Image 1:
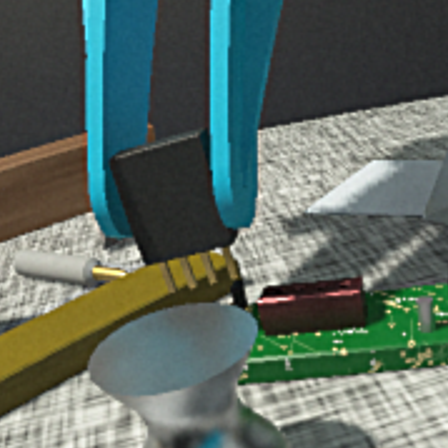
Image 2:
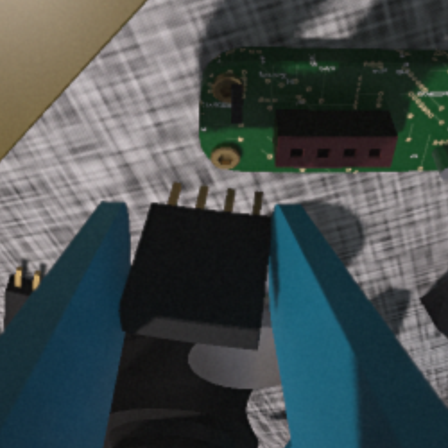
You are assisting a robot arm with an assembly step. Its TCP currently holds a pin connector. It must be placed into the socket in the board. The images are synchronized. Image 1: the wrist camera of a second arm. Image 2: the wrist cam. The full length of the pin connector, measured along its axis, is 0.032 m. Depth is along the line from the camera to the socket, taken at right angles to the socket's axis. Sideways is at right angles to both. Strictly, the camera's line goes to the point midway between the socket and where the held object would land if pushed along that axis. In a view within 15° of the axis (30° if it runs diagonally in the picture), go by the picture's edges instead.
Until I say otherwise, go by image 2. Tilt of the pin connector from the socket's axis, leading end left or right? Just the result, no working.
Right
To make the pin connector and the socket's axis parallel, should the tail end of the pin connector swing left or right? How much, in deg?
Right, 7.0 degrees
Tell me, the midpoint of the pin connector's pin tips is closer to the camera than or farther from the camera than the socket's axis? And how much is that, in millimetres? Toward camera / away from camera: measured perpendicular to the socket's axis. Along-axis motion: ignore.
Farther, 1.1 mm
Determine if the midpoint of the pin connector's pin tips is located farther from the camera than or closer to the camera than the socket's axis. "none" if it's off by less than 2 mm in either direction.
none
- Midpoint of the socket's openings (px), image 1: (309, 288)
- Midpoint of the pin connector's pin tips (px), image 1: (204, 284)
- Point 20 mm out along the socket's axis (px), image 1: (294, 201)
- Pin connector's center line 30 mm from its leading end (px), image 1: (159, 151)
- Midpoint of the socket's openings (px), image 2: (336, 154)
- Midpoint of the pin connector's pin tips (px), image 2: (217, 190)
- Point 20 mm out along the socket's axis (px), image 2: (352, 231)
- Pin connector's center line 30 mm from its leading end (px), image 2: (190, 322)
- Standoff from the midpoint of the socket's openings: 5.4 mm
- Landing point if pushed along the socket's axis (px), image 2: (218, 170)
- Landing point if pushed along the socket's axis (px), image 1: (209, 306)
